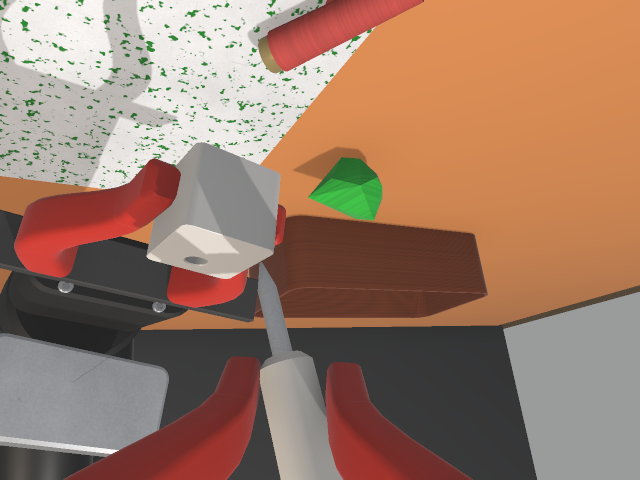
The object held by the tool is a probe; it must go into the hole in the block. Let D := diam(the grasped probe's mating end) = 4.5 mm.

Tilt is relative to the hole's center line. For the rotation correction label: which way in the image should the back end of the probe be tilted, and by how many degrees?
Left, 17.4°

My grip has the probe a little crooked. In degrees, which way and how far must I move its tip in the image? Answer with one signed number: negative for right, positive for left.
-17.4°

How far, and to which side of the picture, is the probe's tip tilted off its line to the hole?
17.4° to the left

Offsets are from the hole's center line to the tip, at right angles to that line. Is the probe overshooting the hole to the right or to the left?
right

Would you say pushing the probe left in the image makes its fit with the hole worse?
No

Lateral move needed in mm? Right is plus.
-15.3 mm

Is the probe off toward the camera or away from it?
toward
